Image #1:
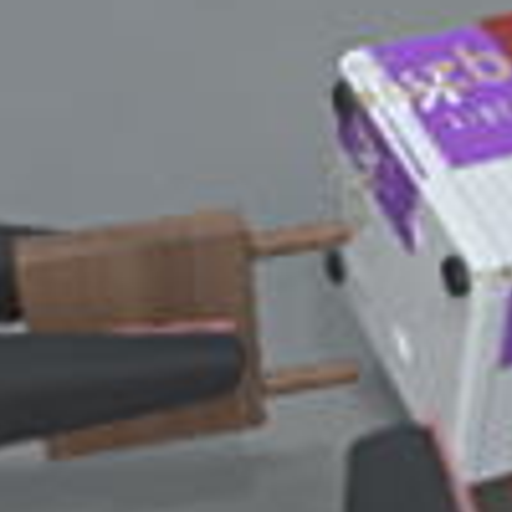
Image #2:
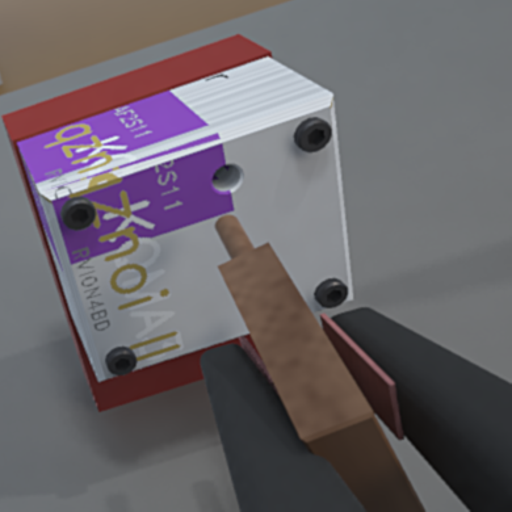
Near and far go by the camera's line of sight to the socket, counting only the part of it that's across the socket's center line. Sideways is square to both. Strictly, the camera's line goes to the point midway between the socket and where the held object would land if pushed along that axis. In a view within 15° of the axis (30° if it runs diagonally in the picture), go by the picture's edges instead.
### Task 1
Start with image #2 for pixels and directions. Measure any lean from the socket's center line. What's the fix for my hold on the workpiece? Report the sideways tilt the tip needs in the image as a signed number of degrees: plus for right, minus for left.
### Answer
-7.8°
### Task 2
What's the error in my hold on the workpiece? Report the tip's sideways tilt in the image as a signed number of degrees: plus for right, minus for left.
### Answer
7.8°
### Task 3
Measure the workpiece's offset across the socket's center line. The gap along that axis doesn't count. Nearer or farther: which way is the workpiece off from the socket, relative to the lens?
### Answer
Farther
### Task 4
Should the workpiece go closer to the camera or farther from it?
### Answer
Closer
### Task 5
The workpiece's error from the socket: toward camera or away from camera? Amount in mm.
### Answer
Away from camera, 1.6 mm.
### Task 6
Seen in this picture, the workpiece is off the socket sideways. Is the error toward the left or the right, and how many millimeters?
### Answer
Toward the left, 2.3 mm
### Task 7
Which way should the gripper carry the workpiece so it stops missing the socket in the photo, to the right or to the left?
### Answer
It should carry it to the right.
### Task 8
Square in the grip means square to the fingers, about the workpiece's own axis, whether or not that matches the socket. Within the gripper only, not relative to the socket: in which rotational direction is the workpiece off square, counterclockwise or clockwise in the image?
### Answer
Counterclockwise
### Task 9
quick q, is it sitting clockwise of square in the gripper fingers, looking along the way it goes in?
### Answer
no
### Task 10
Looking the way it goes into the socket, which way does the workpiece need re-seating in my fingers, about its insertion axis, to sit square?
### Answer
Clockwise
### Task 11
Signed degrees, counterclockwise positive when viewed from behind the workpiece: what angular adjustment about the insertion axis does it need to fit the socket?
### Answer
-15.4
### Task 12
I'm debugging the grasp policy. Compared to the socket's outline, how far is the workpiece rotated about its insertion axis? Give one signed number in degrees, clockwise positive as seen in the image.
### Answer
-15.4°
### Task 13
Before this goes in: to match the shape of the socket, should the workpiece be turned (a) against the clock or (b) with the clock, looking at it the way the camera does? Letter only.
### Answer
b
